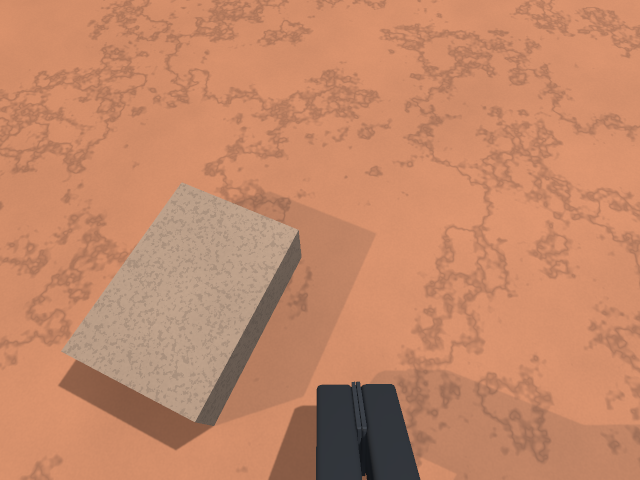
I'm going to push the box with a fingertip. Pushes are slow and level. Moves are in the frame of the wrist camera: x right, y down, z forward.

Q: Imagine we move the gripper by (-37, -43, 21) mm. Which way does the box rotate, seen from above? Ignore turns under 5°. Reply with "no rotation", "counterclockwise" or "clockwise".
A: counterclockwise
